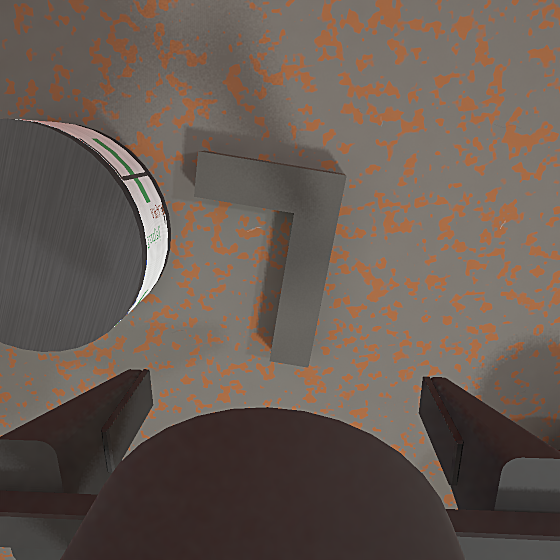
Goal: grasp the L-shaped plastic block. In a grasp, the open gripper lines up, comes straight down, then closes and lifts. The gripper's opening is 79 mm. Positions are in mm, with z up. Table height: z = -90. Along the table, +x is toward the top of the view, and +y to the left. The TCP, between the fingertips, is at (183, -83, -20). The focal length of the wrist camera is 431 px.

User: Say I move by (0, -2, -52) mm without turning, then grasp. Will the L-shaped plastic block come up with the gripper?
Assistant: No.

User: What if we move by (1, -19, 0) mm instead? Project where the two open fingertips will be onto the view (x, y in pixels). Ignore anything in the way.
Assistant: (215, 386) and (488, 393)

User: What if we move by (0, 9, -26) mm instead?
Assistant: (152, 346) and (374, 351)
